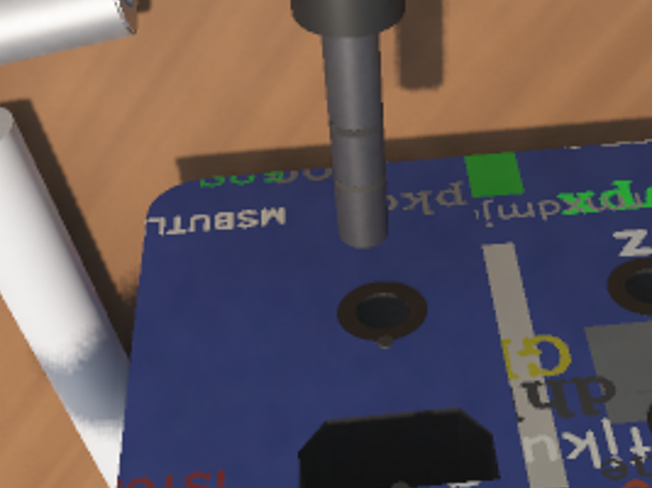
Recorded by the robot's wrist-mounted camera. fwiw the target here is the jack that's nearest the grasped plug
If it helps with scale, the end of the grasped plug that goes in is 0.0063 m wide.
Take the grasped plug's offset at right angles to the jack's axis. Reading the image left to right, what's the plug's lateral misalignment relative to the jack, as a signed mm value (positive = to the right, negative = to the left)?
-1.4 mm

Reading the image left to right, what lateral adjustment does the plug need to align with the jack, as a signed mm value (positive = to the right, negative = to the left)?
+1.4 mm

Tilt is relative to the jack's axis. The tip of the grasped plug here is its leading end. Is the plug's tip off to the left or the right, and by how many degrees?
The left, 2°

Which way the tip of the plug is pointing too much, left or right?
It points too much to the left.

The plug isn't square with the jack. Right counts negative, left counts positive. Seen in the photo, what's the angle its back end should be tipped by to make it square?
2°

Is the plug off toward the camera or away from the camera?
away from the camera
